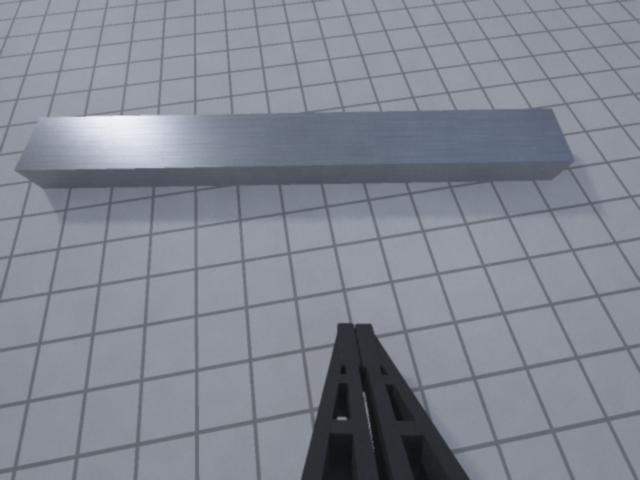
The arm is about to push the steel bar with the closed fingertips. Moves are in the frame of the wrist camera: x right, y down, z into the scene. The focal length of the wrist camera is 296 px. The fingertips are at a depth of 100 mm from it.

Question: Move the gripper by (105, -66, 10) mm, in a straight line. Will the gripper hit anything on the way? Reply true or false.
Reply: false

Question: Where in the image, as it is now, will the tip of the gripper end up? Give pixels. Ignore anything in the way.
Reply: (631, 149)

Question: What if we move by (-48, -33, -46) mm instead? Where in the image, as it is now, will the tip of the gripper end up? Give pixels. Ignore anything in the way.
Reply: (121, 232)
